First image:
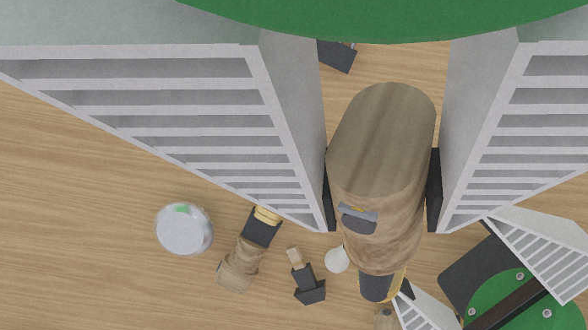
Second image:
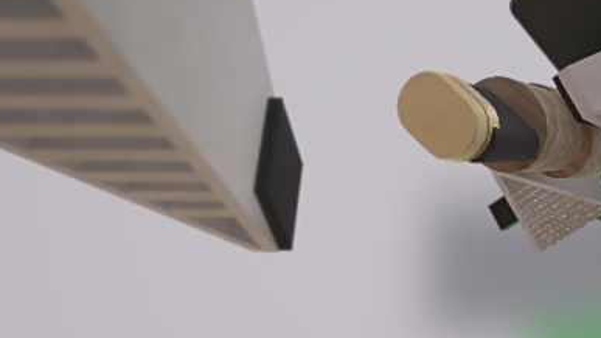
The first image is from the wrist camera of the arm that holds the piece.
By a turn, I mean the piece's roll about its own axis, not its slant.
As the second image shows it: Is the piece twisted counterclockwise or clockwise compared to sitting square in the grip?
Counterclockwise

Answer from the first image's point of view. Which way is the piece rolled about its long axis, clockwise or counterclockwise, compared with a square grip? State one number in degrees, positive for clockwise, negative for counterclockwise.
19

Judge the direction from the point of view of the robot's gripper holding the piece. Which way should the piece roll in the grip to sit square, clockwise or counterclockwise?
Counterclockwise

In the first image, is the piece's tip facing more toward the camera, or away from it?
Away
